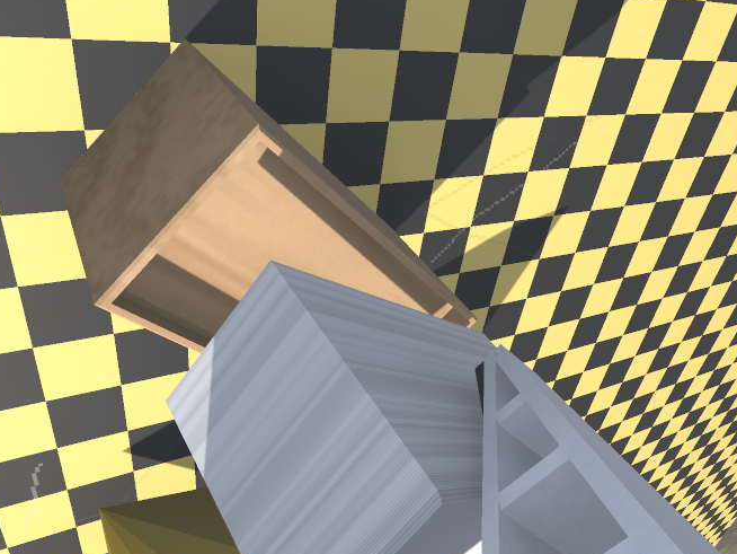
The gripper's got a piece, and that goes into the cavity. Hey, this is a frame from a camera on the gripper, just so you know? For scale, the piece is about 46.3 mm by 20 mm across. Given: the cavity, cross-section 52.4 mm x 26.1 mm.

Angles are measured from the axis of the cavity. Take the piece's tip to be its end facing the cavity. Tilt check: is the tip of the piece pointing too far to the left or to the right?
left

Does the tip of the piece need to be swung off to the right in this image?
Yes.

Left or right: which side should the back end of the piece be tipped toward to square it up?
Left

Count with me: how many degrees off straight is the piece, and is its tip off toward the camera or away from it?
10 degrees, toward the camera.

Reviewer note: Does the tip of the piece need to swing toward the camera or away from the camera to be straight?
The tip needs to swing 10° away from the camera.

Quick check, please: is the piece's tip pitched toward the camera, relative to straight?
Yes

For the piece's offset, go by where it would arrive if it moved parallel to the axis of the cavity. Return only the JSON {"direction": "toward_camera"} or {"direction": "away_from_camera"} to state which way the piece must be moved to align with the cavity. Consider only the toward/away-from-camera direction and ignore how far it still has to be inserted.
{"direction": "away_from_camera"}

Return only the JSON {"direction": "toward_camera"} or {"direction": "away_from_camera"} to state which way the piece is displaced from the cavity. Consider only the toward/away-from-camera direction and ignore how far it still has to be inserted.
{"direction": "toward_camera"}

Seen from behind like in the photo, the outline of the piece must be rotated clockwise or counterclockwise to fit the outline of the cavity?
clockwise

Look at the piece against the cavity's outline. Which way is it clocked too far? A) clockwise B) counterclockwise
B

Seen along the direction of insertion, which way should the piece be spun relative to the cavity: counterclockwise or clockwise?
It should be spun clockwise.
